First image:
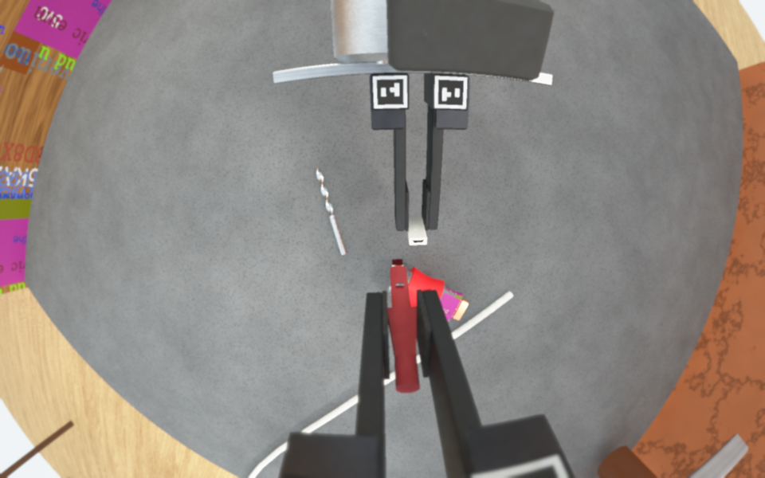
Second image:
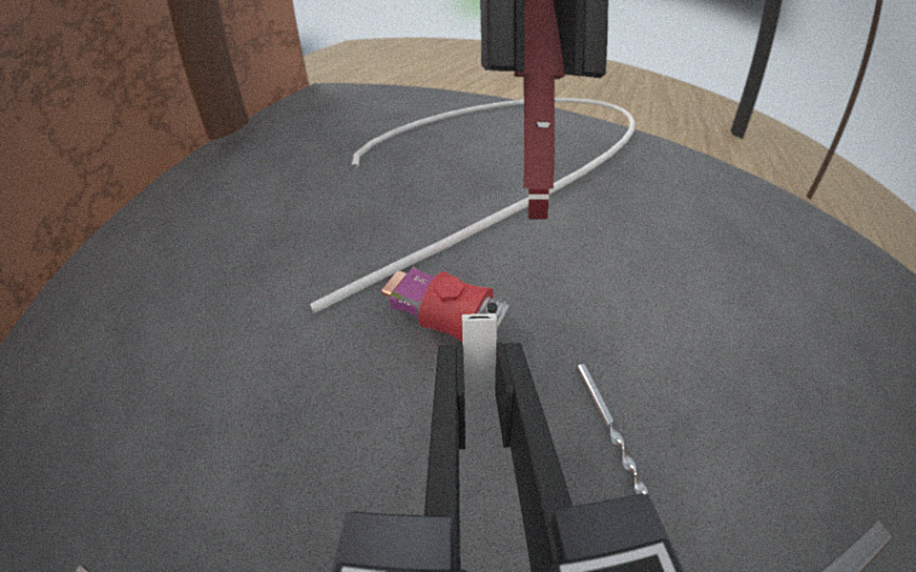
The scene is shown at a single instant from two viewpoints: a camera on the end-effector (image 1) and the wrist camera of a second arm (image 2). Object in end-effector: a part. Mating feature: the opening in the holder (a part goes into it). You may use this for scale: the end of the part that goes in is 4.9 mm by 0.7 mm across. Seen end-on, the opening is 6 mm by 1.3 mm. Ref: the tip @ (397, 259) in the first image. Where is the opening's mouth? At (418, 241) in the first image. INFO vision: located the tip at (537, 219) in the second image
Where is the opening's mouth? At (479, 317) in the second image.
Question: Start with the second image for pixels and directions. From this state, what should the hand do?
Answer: Tilt the part's tail end 4° away from the camera, pivoting on its tip. Move the part 14.8 mm left and 9.5 mm away from the camera. Then push it straight in.
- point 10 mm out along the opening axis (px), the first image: (420, 252)
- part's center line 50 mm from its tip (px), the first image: (404, 347)
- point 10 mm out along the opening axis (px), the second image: (479, 284)
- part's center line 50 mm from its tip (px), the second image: (536, 10)
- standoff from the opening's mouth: 29.5 mm
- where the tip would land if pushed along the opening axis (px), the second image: (532, 333)
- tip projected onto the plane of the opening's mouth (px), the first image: (394, 224)
